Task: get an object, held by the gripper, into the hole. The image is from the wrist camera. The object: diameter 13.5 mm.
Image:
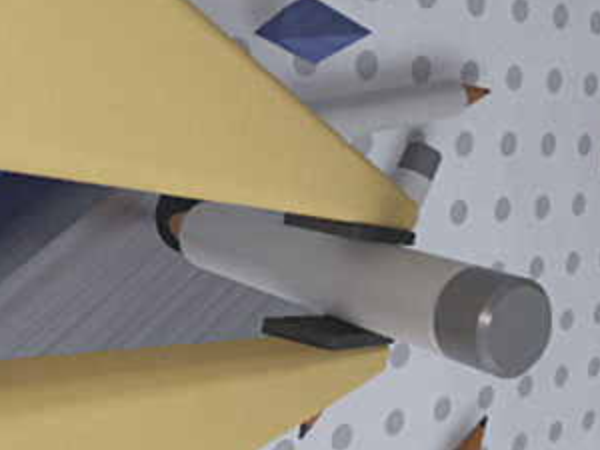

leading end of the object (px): (168, 220)
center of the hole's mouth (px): (191, 212)
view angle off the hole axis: 34°
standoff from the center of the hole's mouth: 1.8 mm
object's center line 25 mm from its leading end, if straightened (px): (238, 241)
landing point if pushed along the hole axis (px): (163, 219)
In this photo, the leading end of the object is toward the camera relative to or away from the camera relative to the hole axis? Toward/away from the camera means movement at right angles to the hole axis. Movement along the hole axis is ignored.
toward
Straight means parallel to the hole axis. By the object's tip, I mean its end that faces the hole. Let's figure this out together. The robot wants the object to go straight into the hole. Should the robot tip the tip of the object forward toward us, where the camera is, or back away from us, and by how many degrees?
Forward toward us, 8 degrees.
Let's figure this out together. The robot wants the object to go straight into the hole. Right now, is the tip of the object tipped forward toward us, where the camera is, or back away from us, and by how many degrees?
Back away from us, 8 degrees.
